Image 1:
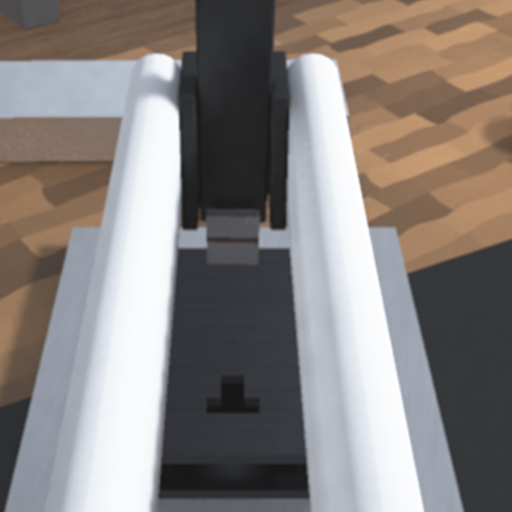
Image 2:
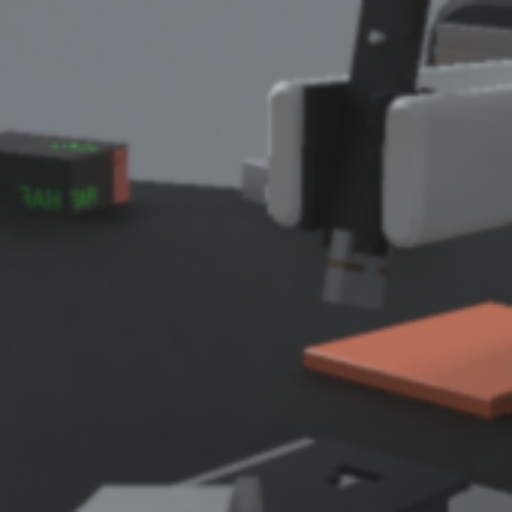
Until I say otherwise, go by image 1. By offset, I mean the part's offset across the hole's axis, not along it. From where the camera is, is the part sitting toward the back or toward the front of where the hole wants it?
back
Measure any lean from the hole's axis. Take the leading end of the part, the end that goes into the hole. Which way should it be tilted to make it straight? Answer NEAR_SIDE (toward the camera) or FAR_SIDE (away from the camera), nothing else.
NEAR_SIDE
